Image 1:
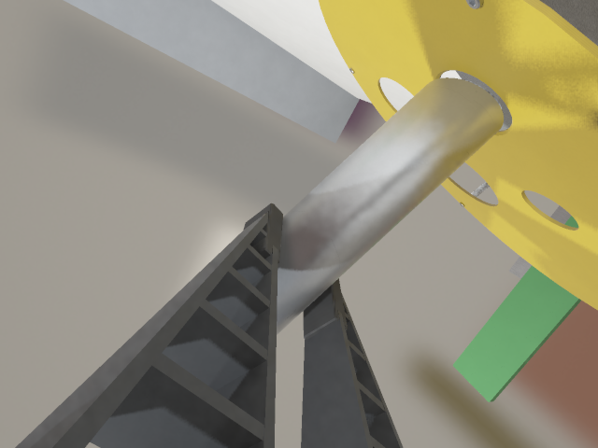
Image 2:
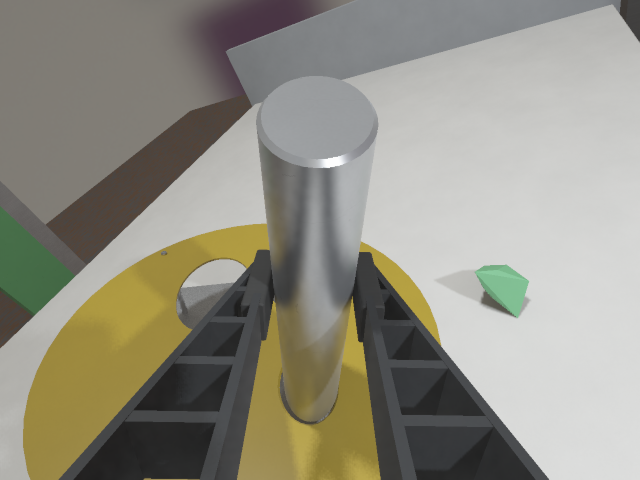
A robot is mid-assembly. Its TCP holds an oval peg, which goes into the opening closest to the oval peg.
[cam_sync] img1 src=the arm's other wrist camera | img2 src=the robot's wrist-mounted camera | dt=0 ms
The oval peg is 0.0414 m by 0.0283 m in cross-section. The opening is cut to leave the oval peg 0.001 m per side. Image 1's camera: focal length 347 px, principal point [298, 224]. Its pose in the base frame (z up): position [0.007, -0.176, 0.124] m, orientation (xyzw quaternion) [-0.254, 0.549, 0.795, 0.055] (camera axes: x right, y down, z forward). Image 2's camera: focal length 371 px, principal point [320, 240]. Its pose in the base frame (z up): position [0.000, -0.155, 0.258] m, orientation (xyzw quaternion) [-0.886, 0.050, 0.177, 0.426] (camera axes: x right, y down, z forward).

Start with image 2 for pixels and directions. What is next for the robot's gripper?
Swing the oval peg's back end 3 deg left and 11 deg farther from the camera, pivoting on its tip. Turn it 7 deg counterclockwise, as seen from its back end. Move the oval peg 1.9 mm left and 1.2 mm farther from the camera. Then push it straight in.
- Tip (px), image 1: [460, 107]
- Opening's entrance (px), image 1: [469, 103]
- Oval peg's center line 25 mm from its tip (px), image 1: [411, 152]
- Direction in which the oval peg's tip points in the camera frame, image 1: [0.74, -0.68, 0.00]
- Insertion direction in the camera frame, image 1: [0.72, -0.66, -0.20]
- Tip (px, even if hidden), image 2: [311, 380]
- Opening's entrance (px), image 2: [308, 383]
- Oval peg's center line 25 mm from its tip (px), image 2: [311, 358]
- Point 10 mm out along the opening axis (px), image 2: [306, 371]
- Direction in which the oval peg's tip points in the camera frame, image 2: [-0.03, 0.69, 0.72]
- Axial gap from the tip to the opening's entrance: 3.8 mm
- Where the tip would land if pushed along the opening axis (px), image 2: [311, 384]
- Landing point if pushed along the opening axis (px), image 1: [468, 99]
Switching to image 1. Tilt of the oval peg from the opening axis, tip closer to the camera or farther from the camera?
Farther
